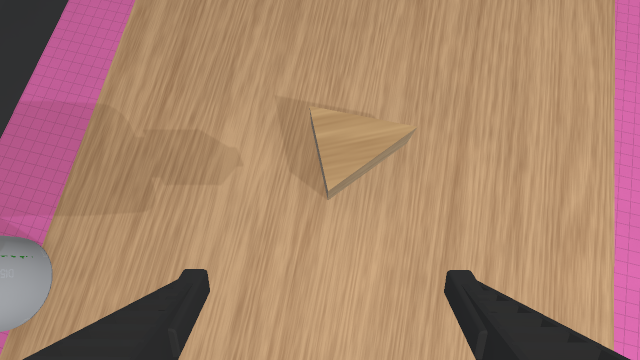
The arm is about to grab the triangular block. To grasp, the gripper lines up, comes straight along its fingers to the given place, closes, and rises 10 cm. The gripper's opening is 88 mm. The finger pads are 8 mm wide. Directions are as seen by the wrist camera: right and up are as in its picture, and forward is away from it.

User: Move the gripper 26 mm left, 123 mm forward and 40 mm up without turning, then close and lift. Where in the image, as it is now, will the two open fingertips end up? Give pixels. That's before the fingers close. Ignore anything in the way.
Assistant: [227, 176] and [348, 176]

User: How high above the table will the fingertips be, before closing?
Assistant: 21 mm

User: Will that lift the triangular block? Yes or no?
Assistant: No
